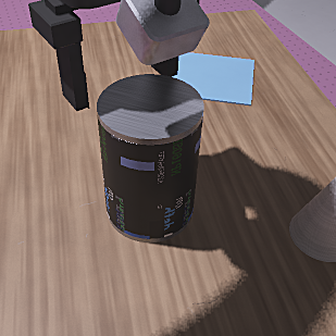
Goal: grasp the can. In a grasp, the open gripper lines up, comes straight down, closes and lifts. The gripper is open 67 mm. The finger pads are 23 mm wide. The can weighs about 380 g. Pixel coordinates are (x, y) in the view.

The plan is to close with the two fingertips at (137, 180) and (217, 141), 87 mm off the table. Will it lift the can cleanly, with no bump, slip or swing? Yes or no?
No
